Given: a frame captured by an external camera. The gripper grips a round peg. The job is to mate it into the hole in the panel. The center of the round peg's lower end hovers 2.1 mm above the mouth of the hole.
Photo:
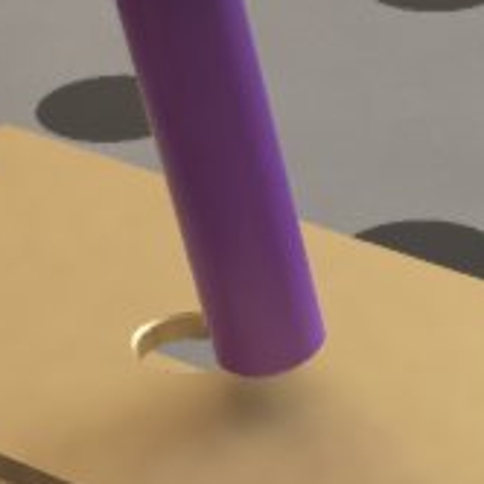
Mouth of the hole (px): (191, 341)
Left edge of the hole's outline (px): (135, 344)
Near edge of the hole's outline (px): (192, 370)
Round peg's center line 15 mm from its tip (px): (226, 177)
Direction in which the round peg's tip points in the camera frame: [0.23, 0.79, 0.57]
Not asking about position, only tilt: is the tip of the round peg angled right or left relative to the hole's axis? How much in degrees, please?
Right, 11°
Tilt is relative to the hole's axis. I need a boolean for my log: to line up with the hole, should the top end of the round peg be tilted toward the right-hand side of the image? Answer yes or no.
yes
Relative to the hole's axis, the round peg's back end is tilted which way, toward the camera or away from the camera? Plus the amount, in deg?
0°
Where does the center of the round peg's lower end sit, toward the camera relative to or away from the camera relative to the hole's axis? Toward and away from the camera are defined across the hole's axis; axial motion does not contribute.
Toward
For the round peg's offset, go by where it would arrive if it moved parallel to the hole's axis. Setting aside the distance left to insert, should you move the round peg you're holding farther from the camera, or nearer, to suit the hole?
Farther
